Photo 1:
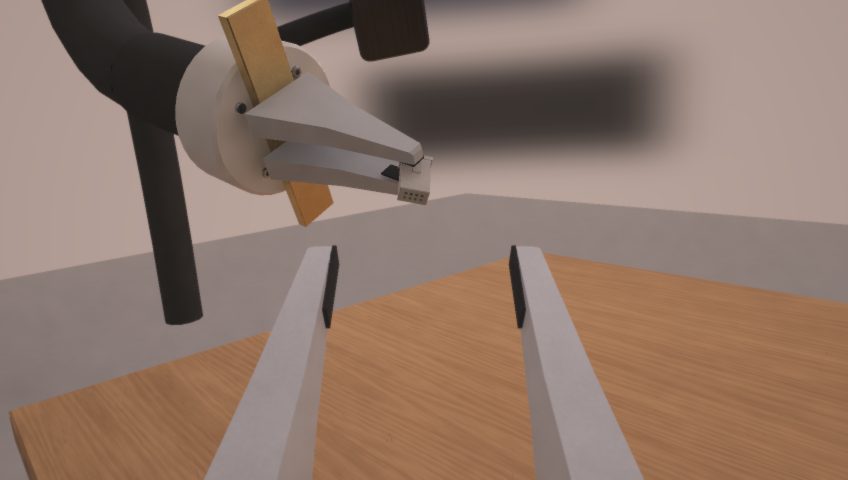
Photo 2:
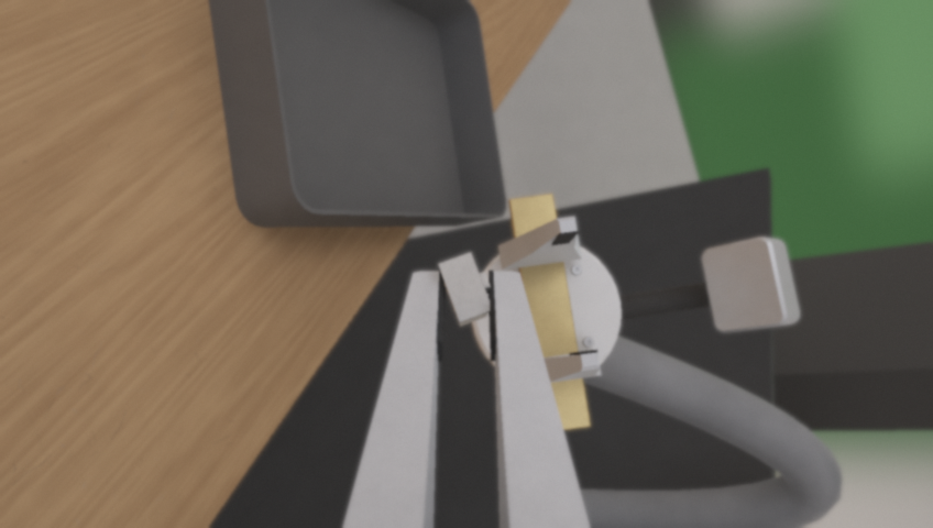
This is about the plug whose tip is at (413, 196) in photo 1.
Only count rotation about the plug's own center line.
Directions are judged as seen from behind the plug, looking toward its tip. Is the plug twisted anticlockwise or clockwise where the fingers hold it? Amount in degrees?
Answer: 20° anticlockwise
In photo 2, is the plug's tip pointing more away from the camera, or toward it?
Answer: away
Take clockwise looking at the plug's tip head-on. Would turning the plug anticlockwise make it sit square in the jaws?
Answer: yes
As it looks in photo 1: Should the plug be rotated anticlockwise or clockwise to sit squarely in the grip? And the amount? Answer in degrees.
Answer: 20° anticlockwise
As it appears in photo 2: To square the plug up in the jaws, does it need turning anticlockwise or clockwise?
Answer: clockwise
